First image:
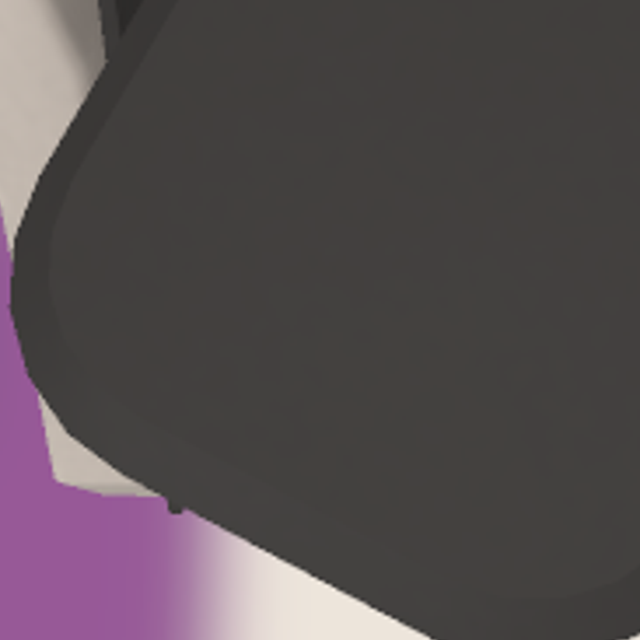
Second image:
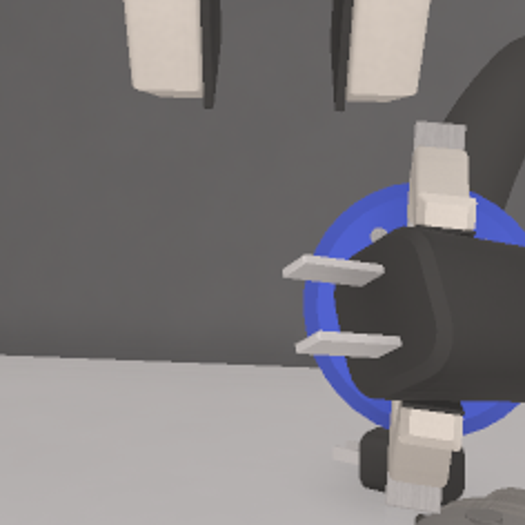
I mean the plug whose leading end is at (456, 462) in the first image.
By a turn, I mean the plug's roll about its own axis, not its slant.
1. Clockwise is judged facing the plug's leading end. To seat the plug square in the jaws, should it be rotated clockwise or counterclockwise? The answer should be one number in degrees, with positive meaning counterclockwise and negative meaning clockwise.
-26

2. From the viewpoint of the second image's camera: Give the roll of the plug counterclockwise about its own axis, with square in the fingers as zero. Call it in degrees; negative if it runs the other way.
26

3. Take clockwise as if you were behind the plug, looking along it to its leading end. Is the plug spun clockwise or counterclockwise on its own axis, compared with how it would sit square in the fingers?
clockwise
